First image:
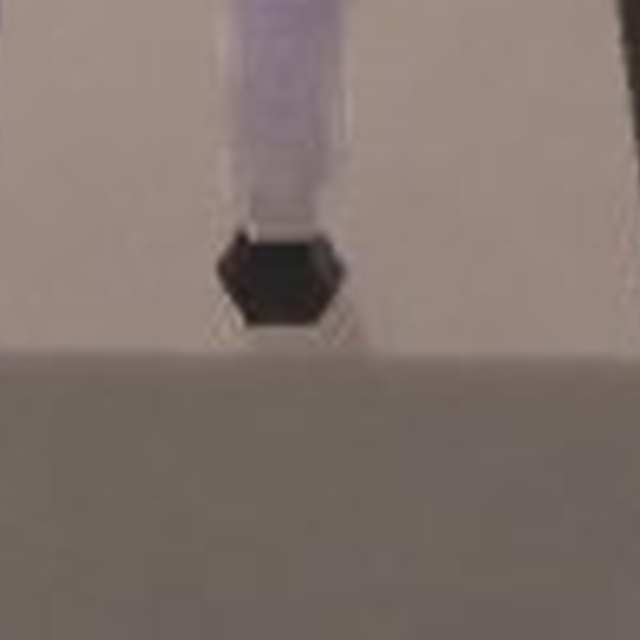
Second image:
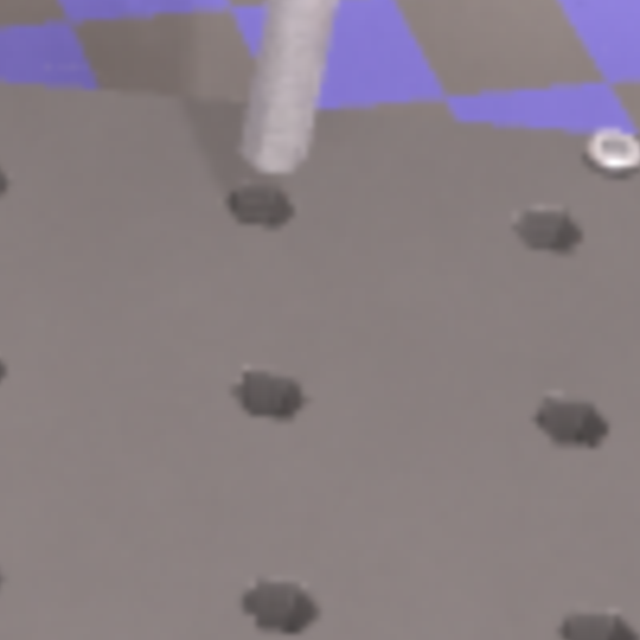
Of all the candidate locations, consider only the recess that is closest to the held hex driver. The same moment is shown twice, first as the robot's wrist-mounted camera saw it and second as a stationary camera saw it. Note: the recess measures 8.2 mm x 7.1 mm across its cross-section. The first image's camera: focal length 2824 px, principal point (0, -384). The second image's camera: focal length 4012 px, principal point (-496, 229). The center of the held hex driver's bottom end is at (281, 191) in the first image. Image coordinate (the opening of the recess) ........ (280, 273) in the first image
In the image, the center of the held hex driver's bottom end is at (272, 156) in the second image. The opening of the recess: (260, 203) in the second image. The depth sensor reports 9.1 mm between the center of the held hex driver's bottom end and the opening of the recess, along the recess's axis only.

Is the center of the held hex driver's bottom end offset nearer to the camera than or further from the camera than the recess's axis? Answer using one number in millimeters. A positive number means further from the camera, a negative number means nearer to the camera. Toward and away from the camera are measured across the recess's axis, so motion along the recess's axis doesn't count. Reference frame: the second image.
-2.4
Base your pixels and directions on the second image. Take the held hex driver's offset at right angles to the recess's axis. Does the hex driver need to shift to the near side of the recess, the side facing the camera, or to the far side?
far
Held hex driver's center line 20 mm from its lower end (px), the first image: (283, 79)
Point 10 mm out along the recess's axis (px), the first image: (281, 226)
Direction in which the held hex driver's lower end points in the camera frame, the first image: [0.08, 0.49, 0.87]
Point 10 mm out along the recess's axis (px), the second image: (273, 136)
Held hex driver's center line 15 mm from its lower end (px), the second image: (292, 52)
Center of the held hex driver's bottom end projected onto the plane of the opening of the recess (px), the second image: (260, 217)
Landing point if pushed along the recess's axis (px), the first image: (280, 235)
